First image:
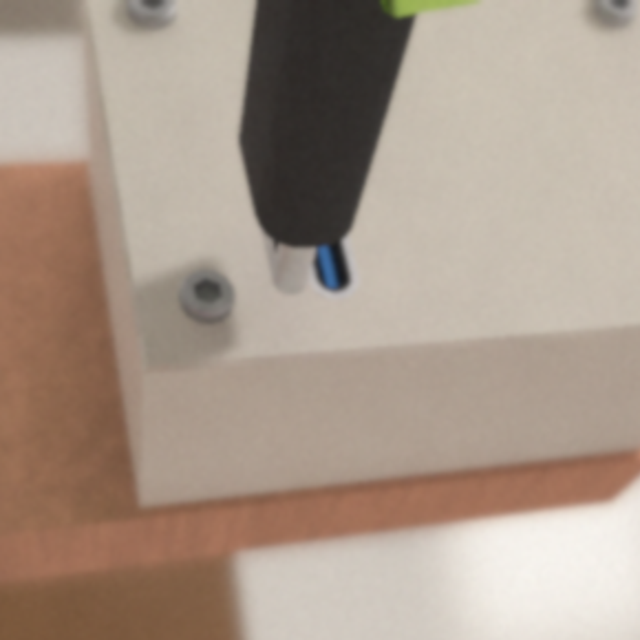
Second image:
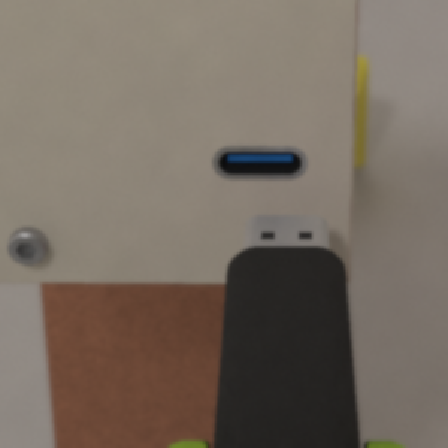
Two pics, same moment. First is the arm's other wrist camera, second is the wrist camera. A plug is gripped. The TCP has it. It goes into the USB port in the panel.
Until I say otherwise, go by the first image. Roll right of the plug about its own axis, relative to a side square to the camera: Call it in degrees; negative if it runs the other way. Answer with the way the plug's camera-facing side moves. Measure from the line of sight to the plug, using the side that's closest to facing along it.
21
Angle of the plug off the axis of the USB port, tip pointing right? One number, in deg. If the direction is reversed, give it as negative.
0
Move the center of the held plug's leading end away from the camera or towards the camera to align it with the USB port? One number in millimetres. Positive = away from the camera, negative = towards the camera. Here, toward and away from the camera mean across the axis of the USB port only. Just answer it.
4.3
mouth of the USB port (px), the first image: (325, 246)
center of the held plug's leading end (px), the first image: (281, 249)
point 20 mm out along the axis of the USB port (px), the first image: (384, 37)
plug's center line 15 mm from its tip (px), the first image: (314, 90)
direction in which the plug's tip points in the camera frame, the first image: [-0.18, 0.37, 0.91]
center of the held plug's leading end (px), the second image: (286, 224)
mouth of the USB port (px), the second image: (260, 162)
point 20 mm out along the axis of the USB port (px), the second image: (254, 307)
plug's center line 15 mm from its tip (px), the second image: (286, 339)
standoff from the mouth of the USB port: 3.7 mm
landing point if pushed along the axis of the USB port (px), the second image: (286, 200)
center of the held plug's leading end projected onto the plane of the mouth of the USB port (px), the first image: (274, 279)
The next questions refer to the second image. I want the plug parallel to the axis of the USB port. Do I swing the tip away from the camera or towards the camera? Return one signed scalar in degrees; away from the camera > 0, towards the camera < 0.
0
